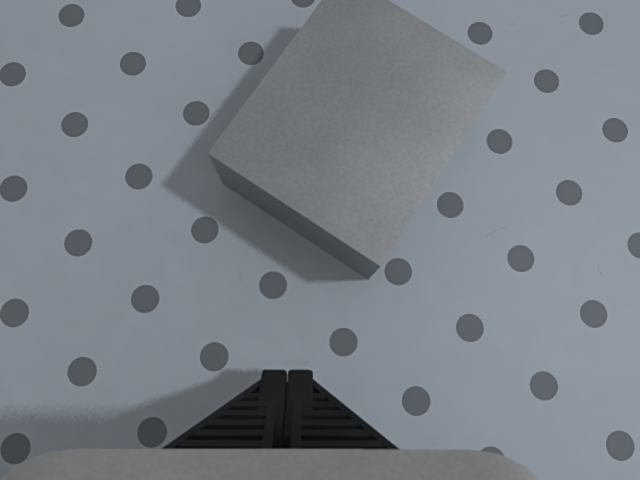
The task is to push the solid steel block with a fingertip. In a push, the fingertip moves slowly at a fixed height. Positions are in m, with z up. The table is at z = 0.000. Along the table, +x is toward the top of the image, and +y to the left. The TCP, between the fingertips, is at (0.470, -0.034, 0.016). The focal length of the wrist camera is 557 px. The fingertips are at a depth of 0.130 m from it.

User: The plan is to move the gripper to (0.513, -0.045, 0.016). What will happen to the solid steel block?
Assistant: It slides along with almost no turn.
